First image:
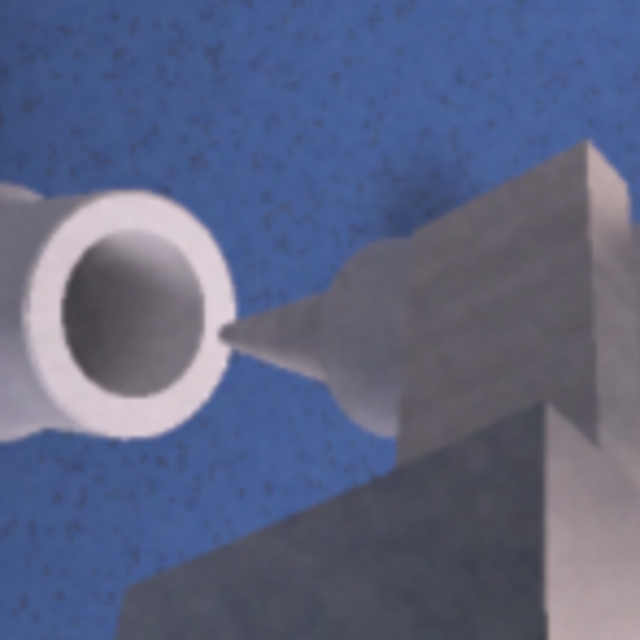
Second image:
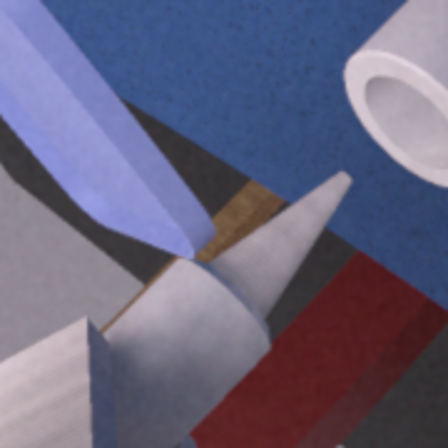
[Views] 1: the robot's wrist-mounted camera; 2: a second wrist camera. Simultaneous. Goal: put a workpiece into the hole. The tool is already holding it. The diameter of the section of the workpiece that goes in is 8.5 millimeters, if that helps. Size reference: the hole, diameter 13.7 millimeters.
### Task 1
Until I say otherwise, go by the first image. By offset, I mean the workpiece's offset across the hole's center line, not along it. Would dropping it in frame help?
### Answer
No

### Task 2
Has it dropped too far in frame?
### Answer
Yes

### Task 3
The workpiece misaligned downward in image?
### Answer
Yes

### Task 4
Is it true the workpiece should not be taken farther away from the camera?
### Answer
Yes

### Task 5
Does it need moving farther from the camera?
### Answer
No.
